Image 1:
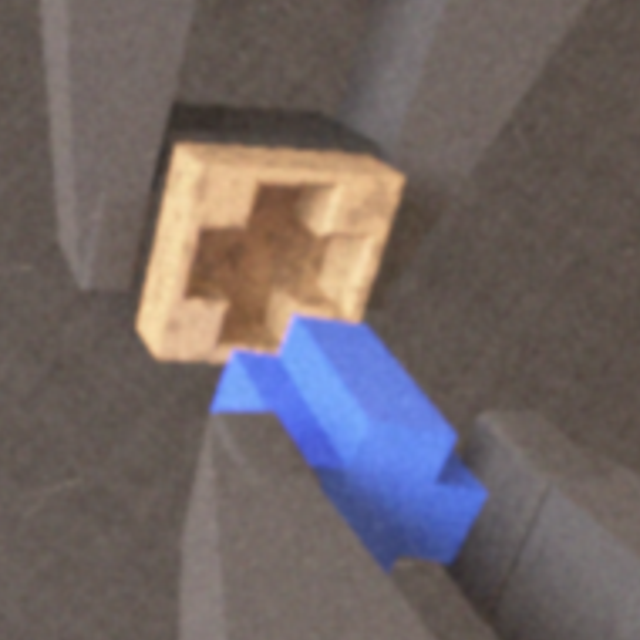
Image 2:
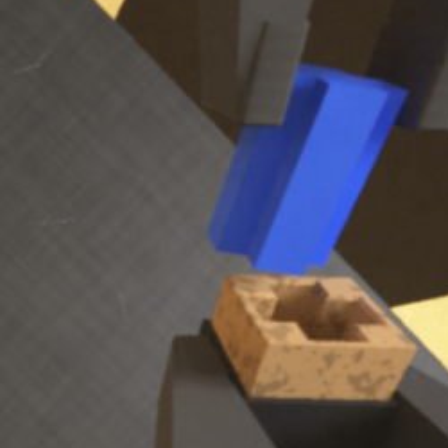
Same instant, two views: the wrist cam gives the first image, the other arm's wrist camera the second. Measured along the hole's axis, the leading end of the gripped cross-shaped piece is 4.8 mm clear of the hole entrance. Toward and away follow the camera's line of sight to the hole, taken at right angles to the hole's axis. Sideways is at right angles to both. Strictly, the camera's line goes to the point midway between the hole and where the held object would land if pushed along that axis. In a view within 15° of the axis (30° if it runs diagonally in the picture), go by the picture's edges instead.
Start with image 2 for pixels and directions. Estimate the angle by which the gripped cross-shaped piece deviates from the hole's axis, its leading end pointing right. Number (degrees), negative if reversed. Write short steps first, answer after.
Leading end at [263, 249]
30 mm back along its center line: [328, 92]
If it were straight, that would be at [314, 91]
The difference has a component of 12.5 px right
At about 5.98 px/mm, that's 12.5 / 5.98 = 2.1 mm
Its rear end leans asin(2.1 / 30) = 4° that way, so its leading end points left
So: -4
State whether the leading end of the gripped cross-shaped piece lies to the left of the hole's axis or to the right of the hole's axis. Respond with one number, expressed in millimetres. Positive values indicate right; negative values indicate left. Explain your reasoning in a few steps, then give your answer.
Leading end at [263, 249], hole at [313, 308]
Gap along the axis ≈ 4.8 mm
Pushed straight in, it lands at [256, 270]
Its miss has a component of 66.7 px left
Scale that way ≈ 5.22 px/mm
Offset = 66.7 / 5.22 = 12.8 mm
So: -12.8
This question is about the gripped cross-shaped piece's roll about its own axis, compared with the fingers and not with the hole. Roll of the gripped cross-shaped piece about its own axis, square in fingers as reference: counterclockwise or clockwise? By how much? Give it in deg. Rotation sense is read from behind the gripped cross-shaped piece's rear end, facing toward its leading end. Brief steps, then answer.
Across its leading end, its midline runs from [211, 241] to [315, 257]
Square in the fingers, that would run from [213, 244] to [312, 254]
So it's rolled about 7° clockwise
So: 7 deg clockwise
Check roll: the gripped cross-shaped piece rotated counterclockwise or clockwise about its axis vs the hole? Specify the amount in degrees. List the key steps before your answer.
Across its leading end, its midline runs from [211, 241] to [315, 257]
Matched to the hole, that would run from [212, 243] to [313, 255]
So it's rolled about 4° clockwise
So: 4 deg clockwise
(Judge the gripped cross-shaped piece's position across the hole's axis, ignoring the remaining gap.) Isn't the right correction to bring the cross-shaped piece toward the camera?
Yes
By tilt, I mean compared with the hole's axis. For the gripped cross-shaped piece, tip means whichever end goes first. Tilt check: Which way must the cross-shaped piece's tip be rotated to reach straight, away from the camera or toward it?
The tip must be rotated 3° away from the camera.
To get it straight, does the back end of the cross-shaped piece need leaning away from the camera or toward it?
Toward the camera
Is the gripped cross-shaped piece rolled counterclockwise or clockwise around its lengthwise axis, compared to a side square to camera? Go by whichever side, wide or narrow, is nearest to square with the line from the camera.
counterclockwise
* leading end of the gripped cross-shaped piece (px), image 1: [301, 394]
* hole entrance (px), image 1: [275, 271]
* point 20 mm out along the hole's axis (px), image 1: [330, 324]
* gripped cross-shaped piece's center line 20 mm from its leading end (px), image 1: [342, 461]
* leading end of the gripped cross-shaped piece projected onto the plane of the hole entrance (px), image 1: [289, 380]
